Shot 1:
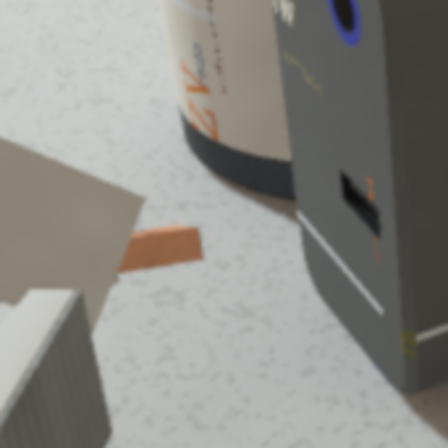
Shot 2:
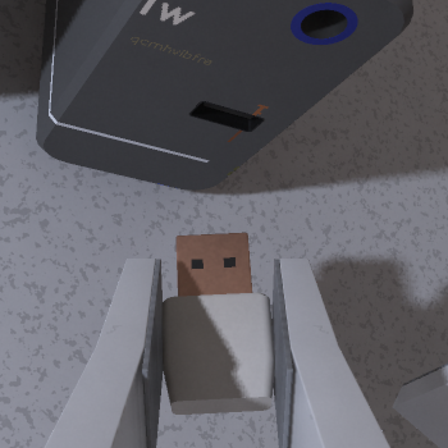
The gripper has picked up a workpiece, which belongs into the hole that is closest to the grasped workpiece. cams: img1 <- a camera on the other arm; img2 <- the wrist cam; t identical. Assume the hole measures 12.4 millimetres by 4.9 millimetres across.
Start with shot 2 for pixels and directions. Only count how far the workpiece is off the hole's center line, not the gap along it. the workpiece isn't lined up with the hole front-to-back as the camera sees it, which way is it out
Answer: forward, toward the camera
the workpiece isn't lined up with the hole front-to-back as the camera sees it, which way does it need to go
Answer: back, away from the camera
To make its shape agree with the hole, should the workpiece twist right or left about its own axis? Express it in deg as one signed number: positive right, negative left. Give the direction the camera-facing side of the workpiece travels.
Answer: 28
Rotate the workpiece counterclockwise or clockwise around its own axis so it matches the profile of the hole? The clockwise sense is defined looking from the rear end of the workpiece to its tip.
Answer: Clockwise
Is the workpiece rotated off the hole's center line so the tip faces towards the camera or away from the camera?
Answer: Away
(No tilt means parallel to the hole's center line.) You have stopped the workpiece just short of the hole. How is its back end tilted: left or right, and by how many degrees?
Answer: Right, 3°
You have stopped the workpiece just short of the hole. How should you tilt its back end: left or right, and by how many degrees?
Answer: Left, 3°
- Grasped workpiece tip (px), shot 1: (189, 242)
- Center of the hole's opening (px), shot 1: (360, 203)
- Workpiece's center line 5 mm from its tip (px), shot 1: (153, 247)
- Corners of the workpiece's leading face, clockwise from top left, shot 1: (174, 224), (199, 226), (204, 260), (179, 256)
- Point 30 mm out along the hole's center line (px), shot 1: (158, 266)
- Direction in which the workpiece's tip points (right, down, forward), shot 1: [0.85, -0.20, 0.49]
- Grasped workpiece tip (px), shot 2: (211, 240)
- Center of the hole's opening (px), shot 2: (226, 117)
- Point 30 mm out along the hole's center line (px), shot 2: (227, 274)
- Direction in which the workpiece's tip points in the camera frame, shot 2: [-0.05, -0.90, 0.44]
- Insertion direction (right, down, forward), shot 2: [0.00, -0.95, 0.31]
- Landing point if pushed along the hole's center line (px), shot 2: (212, 112)
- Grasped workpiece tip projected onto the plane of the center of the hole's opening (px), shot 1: (350, 192)
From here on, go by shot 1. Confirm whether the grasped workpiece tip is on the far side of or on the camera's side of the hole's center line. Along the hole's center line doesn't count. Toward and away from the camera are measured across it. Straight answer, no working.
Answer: Far side
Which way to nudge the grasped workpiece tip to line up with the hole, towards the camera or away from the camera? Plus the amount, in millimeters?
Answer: Towards, 2 mm
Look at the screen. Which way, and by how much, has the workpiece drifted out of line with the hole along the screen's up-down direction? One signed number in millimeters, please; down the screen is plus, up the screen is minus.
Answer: -2 mm
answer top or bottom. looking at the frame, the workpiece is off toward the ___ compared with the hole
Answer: top
